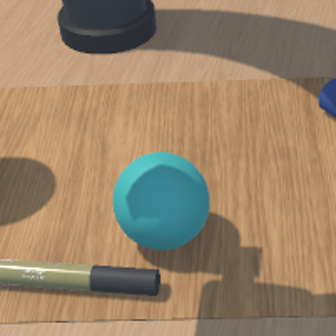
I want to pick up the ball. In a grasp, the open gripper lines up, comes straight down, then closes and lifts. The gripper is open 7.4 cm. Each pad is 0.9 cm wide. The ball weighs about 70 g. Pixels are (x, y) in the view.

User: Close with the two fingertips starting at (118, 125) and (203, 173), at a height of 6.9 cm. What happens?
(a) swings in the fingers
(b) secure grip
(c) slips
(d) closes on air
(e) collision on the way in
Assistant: d
